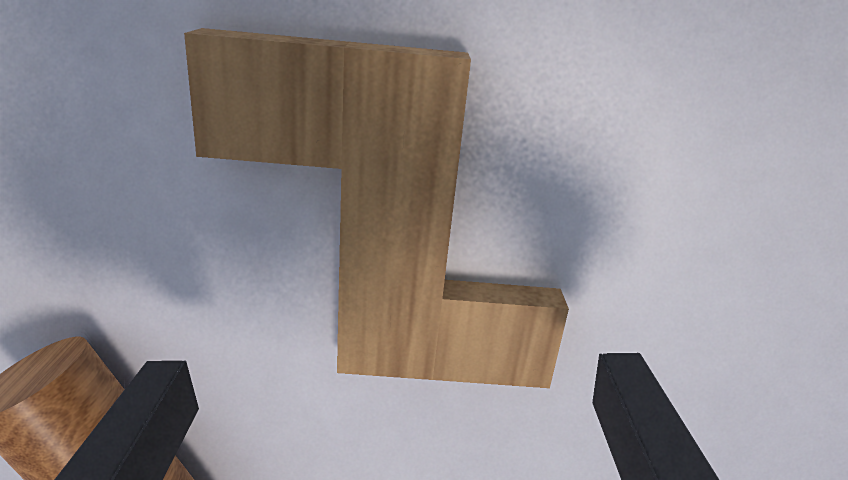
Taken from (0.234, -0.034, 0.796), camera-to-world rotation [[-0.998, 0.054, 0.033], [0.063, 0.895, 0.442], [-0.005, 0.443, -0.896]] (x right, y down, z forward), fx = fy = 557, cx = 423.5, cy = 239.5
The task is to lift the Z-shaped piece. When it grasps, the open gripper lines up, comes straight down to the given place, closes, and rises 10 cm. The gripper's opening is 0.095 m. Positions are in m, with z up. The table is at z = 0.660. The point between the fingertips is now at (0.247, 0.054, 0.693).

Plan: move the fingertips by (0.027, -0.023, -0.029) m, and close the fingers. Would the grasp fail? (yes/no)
no
